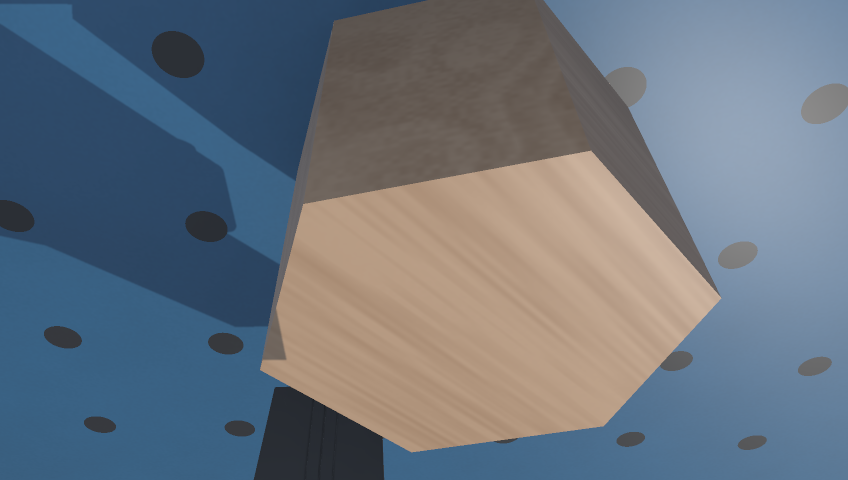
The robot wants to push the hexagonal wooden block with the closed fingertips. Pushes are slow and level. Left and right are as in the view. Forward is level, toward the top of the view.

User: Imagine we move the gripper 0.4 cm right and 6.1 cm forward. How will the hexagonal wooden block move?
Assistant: It slides, and turns clockwise by about 35° (seen from above).

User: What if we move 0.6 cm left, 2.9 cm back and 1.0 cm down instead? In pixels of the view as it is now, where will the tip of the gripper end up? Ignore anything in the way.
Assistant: [317, 436]

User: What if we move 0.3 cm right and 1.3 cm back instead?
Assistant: [349, 438]

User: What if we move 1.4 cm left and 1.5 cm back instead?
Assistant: [269, 446]
